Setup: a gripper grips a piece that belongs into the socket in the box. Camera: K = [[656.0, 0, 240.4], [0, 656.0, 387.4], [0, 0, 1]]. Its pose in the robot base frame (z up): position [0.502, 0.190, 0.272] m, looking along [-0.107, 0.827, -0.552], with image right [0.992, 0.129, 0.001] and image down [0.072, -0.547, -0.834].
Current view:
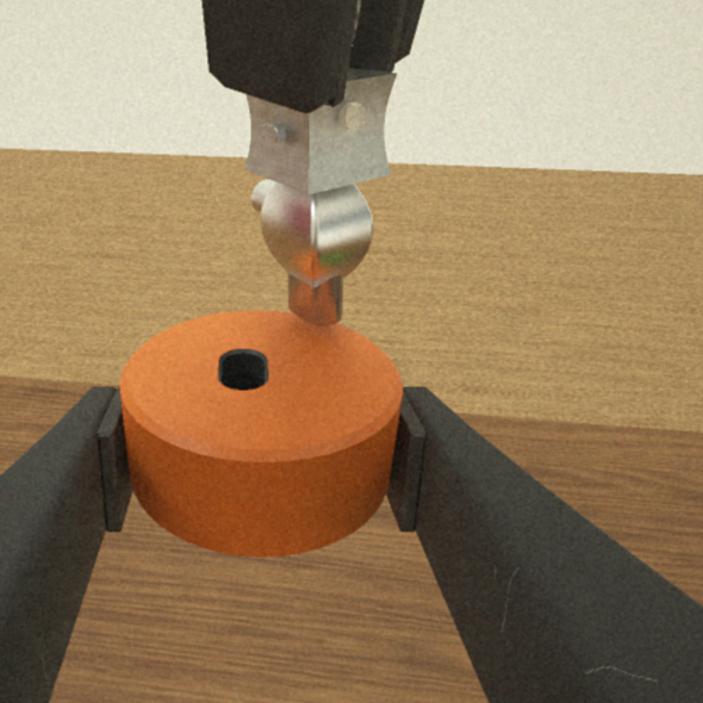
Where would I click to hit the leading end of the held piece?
[314, 312]
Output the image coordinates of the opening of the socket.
[243, 368]
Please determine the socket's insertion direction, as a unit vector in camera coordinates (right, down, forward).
[0.00, 0.84, 0.54]
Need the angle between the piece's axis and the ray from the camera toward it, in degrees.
64°
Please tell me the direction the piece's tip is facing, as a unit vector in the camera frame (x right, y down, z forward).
[0.06, 0.84, 0.54]
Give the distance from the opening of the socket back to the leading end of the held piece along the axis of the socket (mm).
2 mm
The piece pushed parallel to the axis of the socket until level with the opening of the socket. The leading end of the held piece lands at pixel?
[314, 325]
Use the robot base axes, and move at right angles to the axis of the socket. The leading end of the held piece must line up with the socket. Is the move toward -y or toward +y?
-y
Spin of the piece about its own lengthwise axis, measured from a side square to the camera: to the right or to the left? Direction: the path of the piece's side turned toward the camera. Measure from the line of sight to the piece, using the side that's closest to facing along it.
right
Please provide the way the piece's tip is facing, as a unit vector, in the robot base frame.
[0.06, 0.00, -1.00]
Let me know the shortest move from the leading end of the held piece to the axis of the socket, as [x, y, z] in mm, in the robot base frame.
[-9.1, -14.1, 0.2]
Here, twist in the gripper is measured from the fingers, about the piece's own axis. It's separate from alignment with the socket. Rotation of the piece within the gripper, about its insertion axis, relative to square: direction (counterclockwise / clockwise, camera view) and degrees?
clockwise, 23°
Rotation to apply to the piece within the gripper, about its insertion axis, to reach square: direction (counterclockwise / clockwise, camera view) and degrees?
counterclockwise, 23°
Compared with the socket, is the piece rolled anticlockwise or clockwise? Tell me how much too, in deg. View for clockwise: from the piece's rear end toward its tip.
anticlockwise, 30°
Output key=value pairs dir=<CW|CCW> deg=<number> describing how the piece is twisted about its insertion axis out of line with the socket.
dir=CCW deg=30
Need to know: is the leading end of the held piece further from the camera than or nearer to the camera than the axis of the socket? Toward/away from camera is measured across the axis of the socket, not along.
further
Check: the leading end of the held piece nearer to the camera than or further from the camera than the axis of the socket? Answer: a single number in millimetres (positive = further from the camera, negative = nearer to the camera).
+14
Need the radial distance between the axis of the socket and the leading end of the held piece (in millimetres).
17 mm
